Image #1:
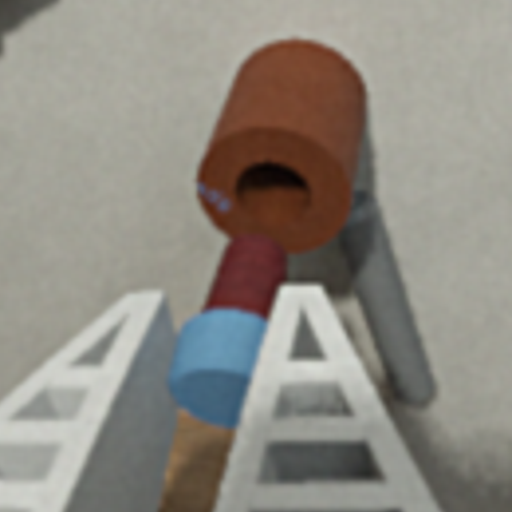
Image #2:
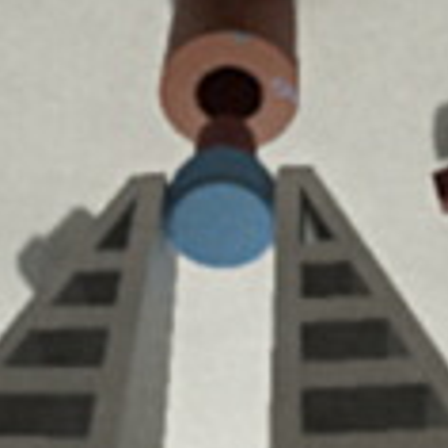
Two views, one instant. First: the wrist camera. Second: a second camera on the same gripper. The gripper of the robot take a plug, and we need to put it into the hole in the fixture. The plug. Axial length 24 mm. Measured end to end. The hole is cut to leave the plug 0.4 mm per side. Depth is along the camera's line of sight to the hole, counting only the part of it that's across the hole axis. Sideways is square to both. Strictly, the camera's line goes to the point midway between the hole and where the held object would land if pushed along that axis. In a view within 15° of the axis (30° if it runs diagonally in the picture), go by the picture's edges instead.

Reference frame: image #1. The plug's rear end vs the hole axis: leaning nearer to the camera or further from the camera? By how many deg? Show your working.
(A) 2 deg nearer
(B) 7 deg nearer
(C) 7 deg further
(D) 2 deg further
If it were straight, the plug would be seen about 43° from end-on
It's seen about 50° from end-on
Its rear end leans 50 - 43 = 7° further from the camera, so its leading end points nearer to the camera
Answer: C
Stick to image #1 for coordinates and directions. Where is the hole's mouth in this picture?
(272, 193)
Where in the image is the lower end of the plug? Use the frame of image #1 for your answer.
(256, 256)
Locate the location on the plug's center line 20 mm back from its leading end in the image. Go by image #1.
(230, 374)
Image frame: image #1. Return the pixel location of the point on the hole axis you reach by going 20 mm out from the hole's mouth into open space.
(248, 283)
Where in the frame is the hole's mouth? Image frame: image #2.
(229, 95)
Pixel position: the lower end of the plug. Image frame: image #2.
(226, 142)
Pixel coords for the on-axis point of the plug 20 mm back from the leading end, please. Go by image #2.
(222, 211)
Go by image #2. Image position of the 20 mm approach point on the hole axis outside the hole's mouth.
(224, 167)
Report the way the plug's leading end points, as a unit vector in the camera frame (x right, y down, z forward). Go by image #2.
[0.02, -0.53, 0.85]
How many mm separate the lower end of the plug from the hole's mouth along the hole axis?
14.1 mm
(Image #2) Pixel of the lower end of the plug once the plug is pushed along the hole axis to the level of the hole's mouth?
(229, 93)
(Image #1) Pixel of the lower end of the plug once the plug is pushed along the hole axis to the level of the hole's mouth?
(272, 195)
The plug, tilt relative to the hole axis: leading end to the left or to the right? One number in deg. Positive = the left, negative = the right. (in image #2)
0
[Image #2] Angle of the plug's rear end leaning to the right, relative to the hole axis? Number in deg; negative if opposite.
0
